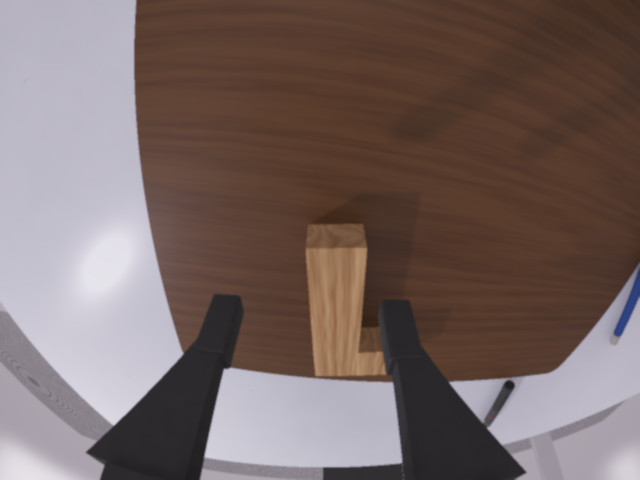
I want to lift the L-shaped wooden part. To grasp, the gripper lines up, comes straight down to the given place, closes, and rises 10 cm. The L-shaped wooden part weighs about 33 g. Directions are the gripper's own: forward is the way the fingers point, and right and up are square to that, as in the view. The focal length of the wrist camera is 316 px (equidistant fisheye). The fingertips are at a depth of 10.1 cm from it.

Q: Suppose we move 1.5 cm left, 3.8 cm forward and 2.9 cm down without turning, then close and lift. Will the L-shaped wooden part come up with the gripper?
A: No
